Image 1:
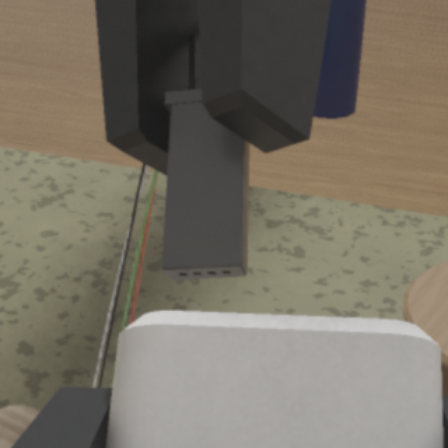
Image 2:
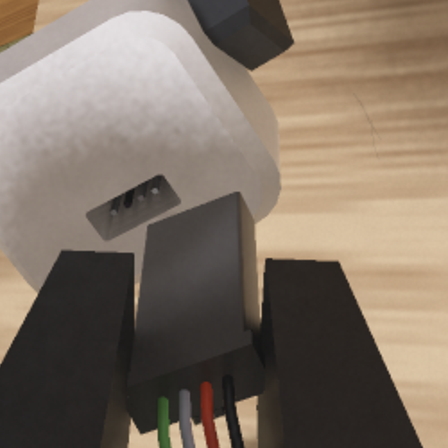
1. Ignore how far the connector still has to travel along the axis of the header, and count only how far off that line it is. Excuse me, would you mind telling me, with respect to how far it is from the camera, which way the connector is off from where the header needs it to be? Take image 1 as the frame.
Too far from the camera

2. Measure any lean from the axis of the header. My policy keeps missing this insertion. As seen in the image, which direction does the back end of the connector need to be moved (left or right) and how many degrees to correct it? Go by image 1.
Right, 2 degrees

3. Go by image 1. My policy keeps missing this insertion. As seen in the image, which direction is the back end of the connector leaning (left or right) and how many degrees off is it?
Left, 2 degrees

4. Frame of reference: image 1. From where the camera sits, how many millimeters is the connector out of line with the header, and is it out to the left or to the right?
10 mm, to the left

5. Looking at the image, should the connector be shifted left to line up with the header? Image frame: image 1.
No

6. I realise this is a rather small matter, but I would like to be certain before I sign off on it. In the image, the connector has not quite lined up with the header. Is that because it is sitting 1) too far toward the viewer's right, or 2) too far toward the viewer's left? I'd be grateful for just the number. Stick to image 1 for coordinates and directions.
2
